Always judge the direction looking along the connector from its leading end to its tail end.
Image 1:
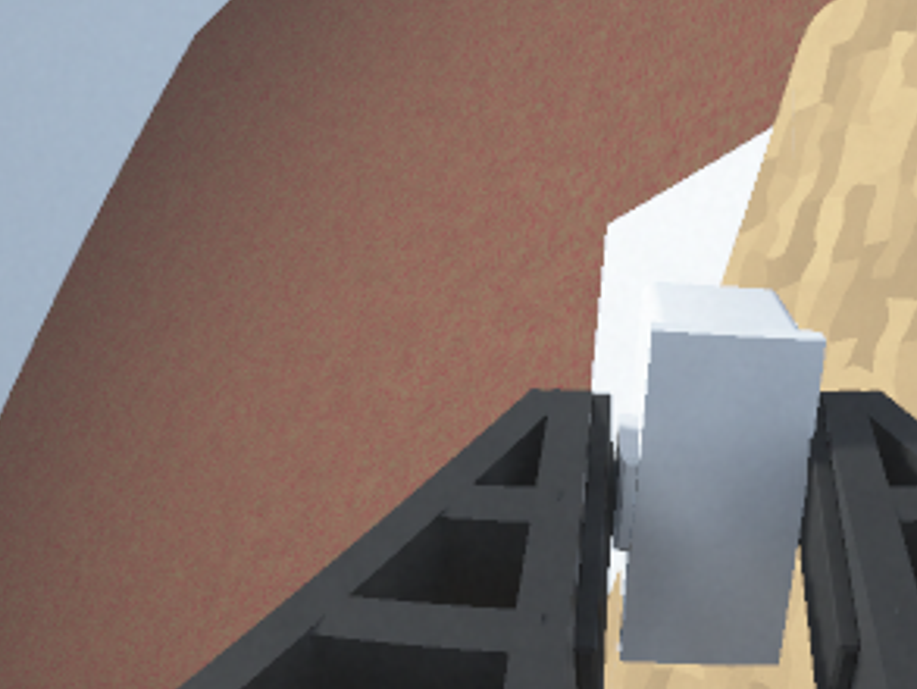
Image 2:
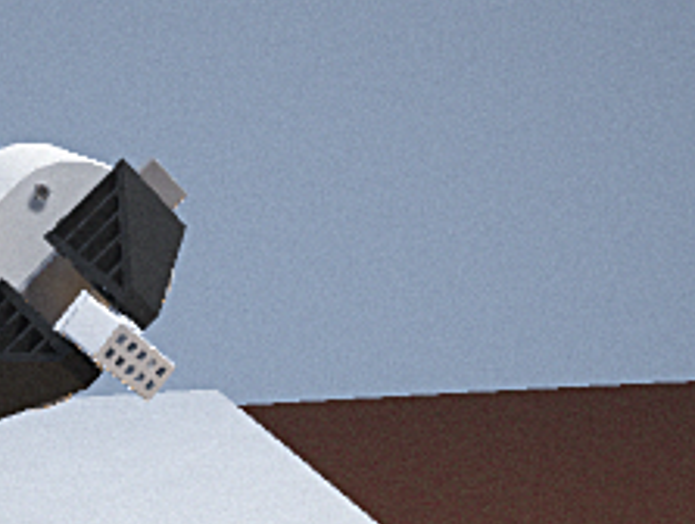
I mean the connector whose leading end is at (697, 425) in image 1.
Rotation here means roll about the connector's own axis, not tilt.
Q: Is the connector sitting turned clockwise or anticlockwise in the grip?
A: anticlockwise
